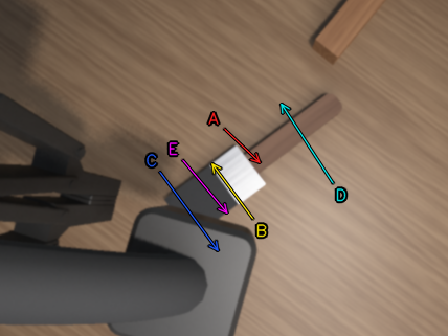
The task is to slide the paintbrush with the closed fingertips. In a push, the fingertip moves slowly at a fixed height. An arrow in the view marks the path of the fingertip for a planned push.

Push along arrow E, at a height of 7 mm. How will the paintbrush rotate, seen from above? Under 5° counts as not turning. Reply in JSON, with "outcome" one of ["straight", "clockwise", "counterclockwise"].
{"outcome": "counterclockwise"}
